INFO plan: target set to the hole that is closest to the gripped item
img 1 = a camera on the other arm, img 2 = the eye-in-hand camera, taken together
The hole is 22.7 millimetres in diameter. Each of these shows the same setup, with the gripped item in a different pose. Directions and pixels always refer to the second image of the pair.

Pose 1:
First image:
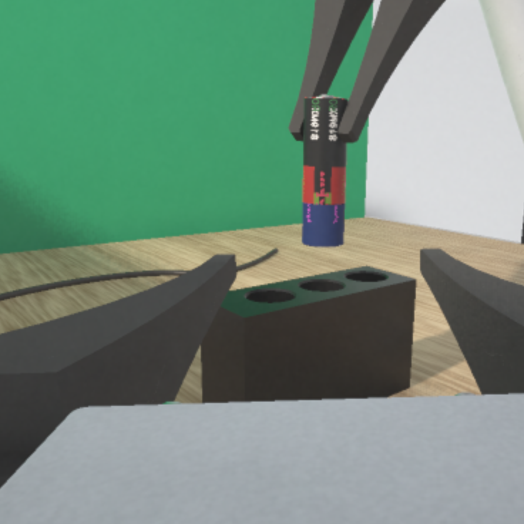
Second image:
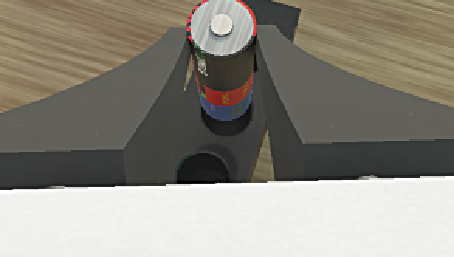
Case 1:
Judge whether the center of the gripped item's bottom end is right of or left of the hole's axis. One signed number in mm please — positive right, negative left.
0.0
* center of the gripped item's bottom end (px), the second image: [225, 96]
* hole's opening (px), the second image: [226, 110]
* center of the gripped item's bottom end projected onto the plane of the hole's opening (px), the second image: [226, 110]
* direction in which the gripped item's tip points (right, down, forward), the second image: [0.00, 0.40, 0.92]
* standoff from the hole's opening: 21.5 mm

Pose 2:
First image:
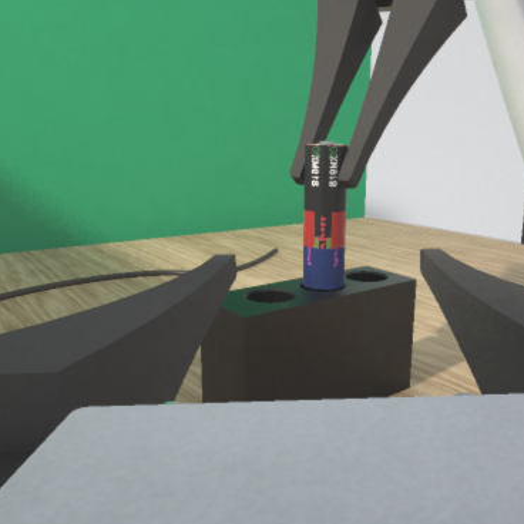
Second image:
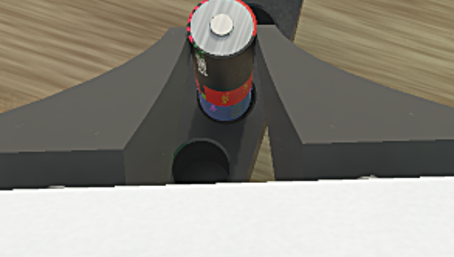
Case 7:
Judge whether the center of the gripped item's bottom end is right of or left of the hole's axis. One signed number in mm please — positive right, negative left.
-0.6
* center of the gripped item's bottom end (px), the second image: [225, 96]
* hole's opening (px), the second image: [226, 95]
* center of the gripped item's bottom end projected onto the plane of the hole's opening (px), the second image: [225, 96]
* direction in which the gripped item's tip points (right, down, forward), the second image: [0.00, 0.40, 0.92]
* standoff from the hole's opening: 0.2 mm

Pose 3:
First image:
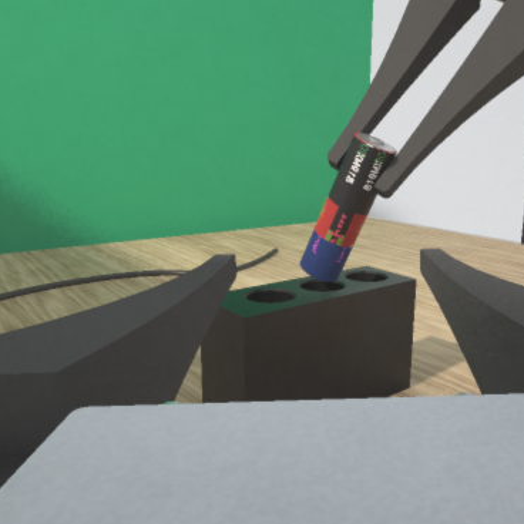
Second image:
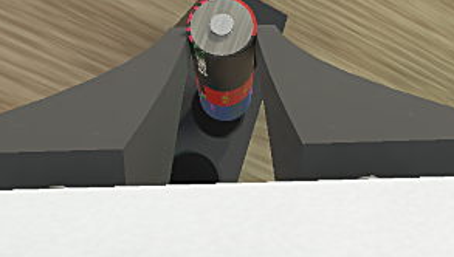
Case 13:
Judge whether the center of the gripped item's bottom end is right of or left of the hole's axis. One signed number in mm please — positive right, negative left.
-0.2
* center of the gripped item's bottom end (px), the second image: [225, 96]
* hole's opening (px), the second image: [218, 109]
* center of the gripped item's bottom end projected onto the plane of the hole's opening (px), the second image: [217, 101]
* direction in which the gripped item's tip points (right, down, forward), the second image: [0.00, 0.40, 0.92]
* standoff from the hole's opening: 8.4 mm
